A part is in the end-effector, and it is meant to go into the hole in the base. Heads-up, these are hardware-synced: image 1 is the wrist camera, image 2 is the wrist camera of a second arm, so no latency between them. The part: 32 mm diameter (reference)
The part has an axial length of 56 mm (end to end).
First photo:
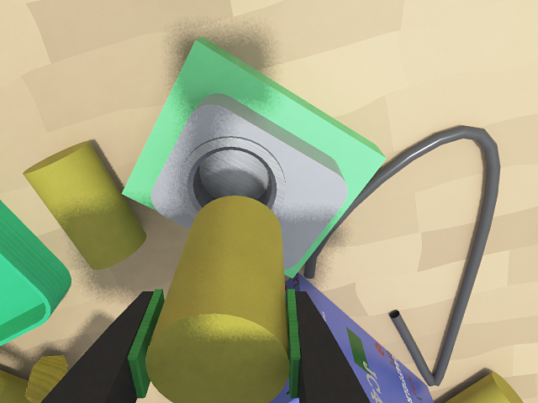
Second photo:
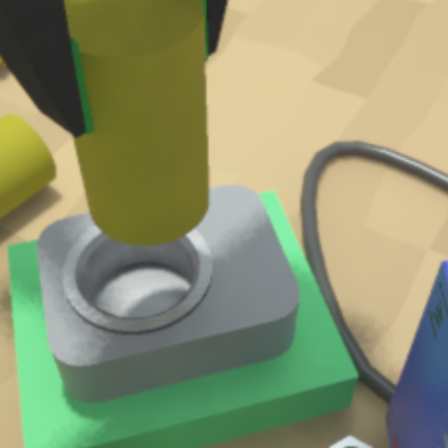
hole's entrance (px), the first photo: (232, 189)
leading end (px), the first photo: (236, 236)
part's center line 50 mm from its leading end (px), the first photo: (220, 347)
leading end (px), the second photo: (149, 199)
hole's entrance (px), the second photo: (137, 267)
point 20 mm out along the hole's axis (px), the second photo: (130, 222)
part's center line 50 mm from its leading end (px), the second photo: (129, 37)
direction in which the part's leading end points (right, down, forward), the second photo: [0.01, 0.67, 0.74]
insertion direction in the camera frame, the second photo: [0.01, 0.67, 0.74]
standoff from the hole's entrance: 29.6 mm
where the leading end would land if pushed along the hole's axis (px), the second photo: (158, 268)
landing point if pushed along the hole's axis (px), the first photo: (242, 199)
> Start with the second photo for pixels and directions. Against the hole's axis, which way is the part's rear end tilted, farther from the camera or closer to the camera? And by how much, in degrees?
0 degrees
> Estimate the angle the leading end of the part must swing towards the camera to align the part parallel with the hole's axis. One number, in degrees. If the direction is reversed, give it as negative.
0
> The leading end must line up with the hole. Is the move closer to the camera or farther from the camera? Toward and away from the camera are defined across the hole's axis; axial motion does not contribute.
farther
